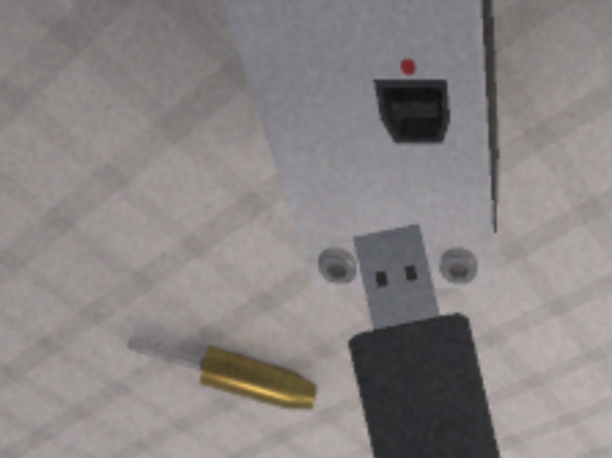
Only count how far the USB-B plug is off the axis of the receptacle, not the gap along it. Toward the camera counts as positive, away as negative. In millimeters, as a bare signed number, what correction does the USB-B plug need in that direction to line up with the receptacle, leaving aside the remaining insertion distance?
-3
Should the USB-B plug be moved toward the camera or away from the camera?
away from the camera
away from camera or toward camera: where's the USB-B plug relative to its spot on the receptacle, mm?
toward camera, 3 mm
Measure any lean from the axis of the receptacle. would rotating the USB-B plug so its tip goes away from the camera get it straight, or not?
yes
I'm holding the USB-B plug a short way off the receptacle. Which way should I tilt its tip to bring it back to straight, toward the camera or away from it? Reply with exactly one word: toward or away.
away
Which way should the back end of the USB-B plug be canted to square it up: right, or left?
It should be canted left.
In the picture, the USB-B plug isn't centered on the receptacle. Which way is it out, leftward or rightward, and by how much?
Leftward, 1 mm
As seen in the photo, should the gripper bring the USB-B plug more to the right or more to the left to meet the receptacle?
It should bring it more to the right.
